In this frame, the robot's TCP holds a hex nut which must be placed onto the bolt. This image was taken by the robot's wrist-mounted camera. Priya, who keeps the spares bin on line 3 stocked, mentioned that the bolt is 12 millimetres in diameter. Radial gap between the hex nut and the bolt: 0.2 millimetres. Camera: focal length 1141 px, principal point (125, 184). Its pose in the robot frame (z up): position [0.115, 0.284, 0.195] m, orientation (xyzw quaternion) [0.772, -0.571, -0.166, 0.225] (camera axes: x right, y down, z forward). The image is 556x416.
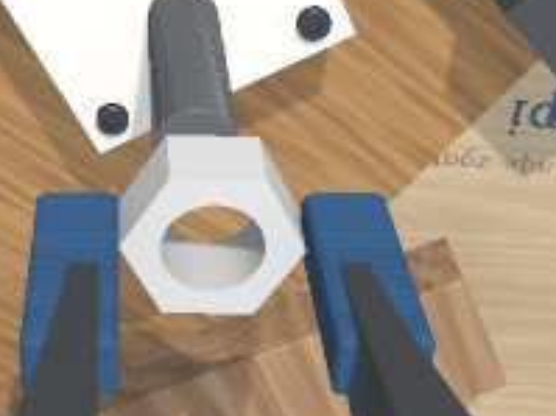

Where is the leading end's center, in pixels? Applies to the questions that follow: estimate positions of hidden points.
(207, 201)
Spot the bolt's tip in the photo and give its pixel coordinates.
(196, 147)
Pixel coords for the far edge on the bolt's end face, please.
(199, 183)
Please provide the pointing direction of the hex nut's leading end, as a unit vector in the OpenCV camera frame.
[0.00, -0.54, 0.84]
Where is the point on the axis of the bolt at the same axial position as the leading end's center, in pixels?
(201, 201)
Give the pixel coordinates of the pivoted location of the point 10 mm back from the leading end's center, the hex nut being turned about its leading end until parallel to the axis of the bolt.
(212, 248)
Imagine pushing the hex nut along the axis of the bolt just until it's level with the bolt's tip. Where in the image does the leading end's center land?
(201, 147)
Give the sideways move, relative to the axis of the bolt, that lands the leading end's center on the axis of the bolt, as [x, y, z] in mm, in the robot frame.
[-0.2, 0.7, 0.0]
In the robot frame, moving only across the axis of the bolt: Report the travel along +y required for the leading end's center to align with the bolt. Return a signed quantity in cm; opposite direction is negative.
0.07
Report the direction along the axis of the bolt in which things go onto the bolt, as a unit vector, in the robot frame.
[0.00, 0.00, -1.00]
